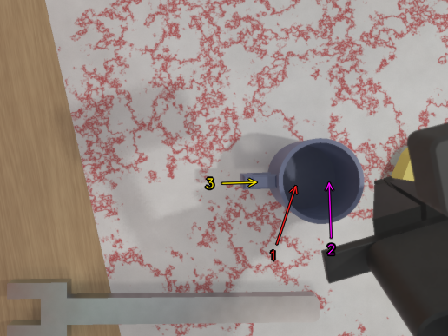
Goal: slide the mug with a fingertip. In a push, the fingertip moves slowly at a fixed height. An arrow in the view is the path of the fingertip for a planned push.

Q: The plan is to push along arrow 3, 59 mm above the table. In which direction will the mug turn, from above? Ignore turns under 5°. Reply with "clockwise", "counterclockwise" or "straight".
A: straight
